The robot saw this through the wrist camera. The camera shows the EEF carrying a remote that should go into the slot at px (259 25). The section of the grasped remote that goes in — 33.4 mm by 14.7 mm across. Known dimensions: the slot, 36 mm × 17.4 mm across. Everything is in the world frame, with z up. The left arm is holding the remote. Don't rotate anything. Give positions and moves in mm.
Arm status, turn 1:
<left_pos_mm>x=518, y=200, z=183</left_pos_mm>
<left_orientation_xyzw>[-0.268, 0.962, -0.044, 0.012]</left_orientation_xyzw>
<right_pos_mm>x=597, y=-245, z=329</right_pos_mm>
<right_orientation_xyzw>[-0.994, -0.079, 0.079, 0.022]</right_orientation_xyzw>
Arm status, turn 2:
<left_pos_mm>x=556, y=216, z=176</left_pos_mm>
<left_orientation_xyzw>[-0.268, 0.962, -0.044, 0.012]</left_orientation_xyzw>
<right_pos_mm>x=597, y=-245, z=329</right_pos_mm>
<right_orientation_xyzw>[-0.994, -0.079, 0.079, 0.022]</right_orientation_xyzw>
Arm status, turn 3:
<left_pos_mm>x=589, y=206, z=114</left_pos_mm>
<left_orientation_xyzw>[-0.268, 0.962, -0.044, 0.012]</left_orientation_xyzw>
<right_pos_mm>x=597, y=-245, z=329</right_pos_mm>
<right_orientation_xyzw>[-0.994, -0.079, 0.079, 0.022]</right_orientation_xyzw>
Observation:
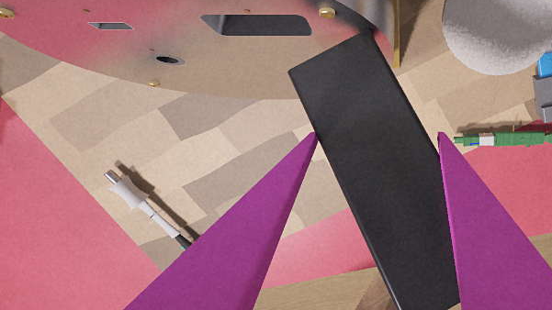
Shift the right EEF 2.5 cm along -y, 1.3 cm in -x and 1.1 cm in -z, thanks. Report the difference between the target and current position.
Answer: x=-13, y=-25, z=-11

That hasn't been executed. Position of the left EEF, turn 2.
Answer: x=556, y=216, z=176
